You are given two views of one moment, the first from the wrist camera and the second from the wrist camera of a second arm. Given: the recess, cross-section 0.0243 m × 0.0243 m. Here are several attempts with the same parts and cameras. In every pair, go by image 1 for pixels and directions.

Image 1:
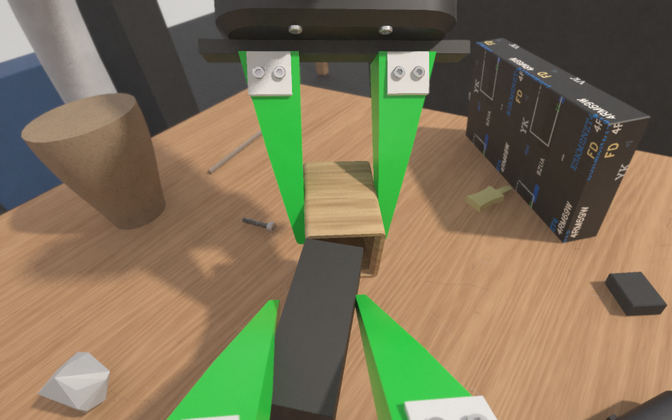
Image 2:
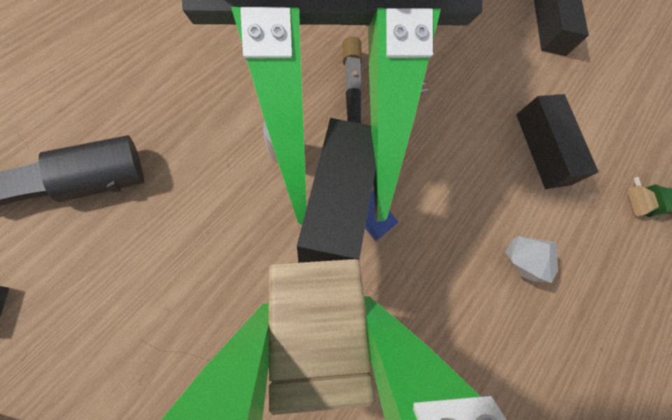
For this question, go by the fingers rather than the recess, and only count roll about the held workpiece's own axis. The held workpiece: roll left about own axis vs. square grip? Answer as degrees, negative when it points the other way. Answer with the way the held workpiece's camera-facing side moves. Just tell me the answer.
0.0
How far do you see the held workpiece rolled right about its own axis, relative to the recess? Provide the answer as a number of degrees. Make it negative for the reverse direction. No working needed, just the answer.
-1.5
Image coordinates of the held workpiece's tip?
x=334, y=259
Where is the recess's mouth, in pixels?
x=343, y=258
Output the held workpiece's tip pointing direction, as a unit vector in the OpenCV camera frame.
[0.19, -0.72, 0.67]

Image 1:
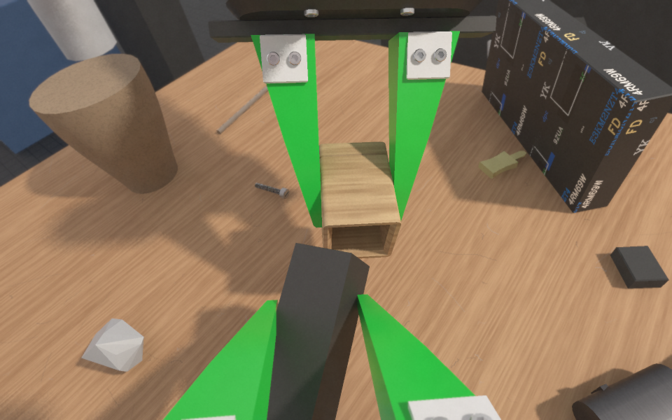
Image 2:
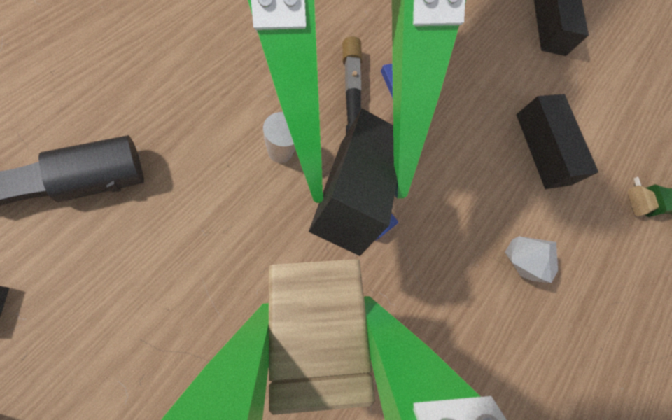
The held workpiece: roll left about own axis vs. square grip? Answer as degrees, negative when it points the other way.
24.2
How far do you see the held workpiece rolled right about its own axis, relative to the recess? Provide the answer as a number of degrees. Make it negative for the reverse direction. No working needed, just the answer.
-21.3
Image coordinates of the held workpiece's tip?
x=334, y=254
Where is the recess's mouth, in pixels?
x=359, y=242
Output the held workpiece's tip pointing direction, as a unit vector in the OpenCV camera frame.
[0.24, -0.93, 0.26]

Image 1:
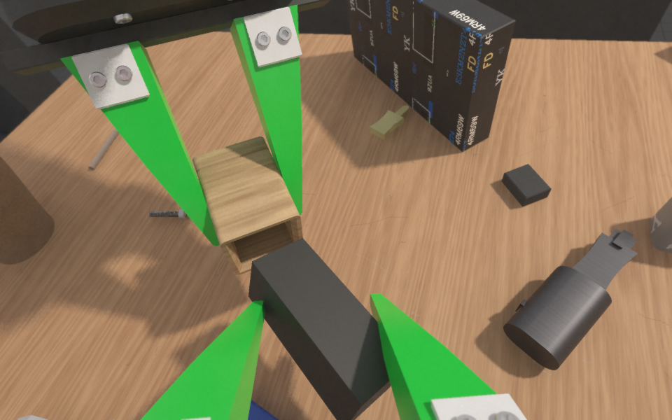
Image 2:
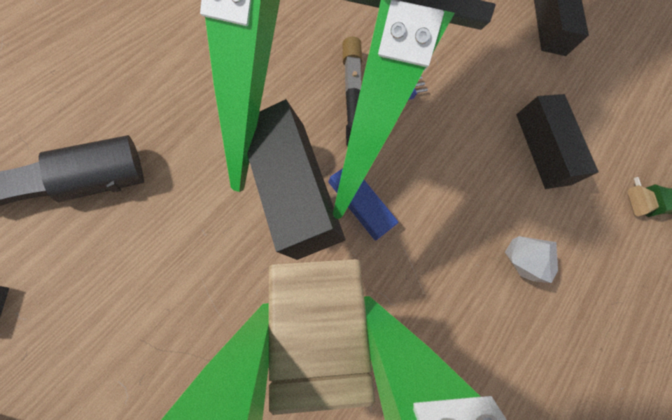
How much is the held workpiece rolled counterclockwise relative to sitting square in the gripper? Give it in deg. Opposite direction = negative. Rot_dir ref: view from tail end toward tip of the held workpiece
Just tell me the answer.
-14.9
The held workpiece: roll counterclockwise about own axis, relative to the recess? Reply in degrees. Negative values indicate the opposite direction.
-17.6
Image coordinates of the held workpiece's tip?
x=275, y=266
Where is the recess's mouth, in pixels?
x=266, y=247
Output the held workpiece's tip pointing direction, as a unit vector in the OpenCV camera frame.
[-0.63, -0.63, 0.45]

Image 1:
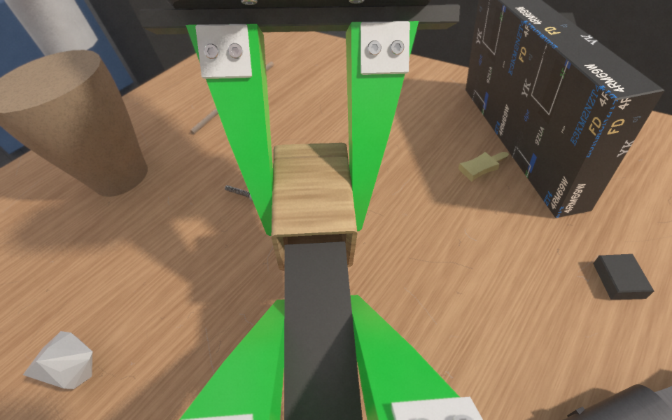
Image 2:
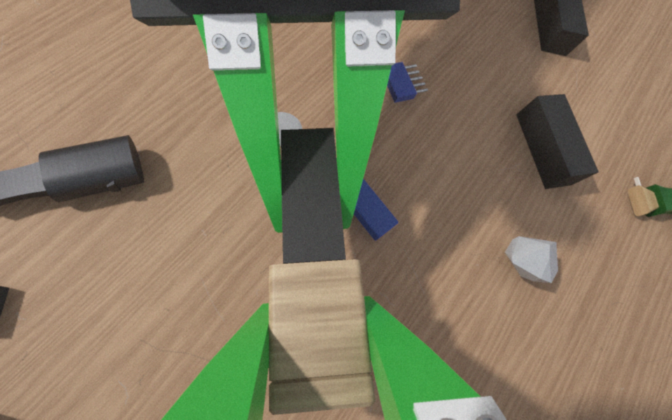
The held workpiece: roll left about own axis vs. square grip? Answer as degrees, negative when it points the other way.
0.0
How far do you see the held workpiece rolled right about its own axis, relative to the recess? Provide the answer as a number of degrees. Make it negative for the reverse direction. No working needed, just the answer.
0.0
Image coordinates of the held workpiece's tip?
x=315, y=256
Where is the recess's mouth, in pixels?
x=315, y=252
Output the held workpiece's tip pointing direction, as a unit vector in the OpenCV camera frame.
[-0.07, -0.83, 0.55]

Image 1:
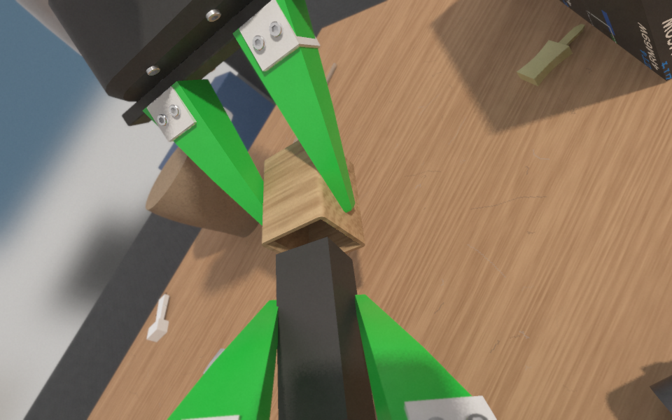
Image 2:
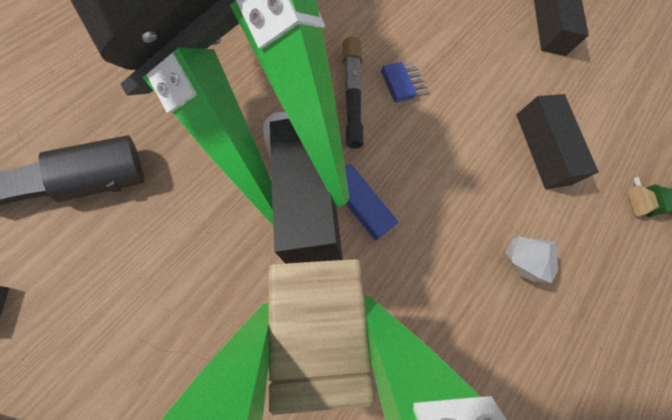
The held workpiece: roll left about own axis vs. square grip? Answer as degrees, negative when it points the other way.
27.3
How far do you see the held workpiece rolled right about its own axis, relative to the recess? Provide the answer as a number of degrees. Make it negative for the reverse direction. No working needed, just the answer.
9.4
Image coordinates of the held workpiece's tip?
x=315, y=256
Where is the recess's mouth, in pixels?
x=314, y=245
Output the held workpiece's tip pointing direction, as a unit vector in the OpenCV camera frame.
[-0.11, -0.82, 0.57]

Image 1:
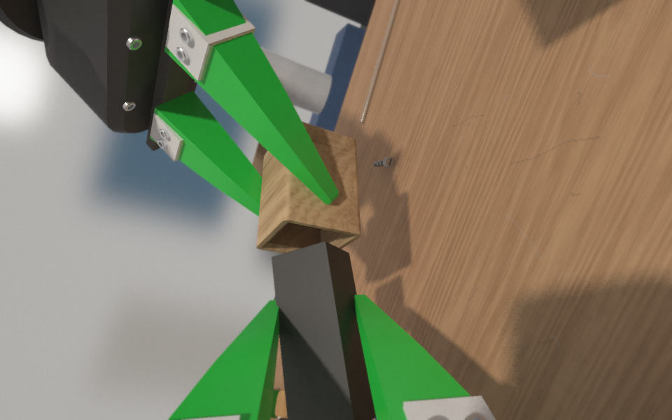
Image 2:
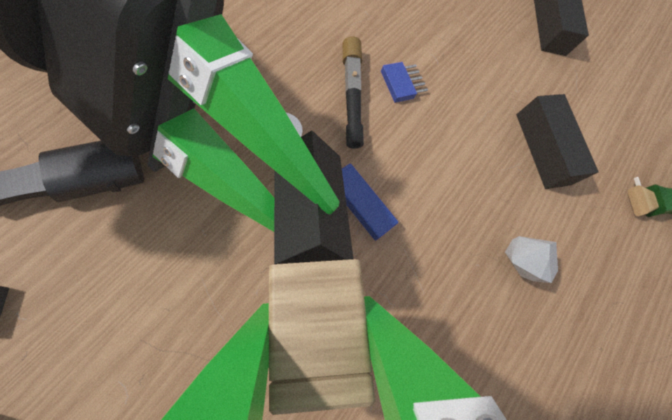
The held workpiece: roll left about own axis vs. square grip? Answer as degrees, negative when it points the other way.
26.5
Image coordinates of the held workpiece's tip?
x=311, y=254
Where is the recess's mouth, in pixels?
x=307, y=242
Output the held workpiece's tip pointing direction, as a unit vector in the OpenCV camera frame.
[-0.16, -0.91, 0.37]
